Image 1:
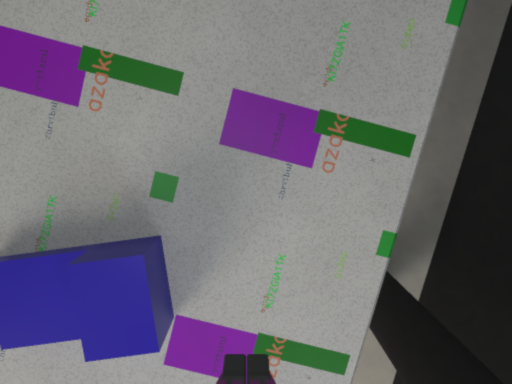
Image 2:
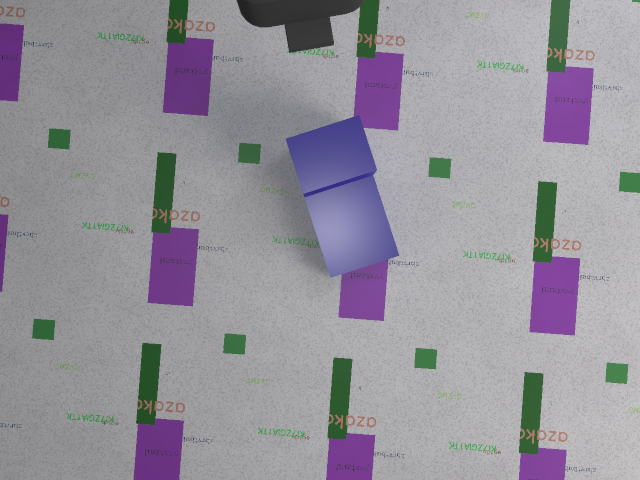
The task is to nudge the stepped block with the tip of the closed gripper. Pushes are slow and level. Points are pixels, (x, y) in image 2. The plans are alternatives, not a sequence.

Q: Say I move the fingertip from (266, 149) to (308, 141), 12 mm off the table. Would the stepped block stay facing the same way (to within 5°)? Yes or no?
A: No

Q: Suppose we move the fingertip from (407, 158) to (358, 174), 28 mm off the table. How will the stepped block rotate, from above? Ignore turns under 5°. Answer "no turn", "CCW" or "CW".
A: no turn

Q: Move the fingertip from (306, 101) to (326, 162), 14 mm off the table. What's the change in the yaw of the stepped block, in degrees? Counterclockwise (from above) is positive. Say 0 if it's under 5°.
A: 0

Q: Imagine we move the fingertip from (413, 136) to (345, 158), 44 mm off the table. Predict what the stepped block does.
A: It slides, and turns counterclockwise by about 15° (seen from above).

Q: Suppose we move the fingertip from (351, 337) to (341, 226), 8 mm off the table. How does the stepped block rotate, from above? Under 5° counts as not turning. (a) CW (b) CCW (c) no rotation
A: c

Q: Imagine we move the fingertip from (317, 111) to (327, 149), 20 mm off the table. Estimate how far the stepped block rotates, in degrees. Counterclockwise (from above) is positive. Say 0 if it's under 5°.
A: 0

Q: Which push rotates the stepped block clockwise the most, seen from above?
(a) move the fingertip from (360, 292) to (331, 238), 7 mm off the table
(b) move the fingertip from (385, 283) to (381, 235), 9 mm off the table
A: (a)
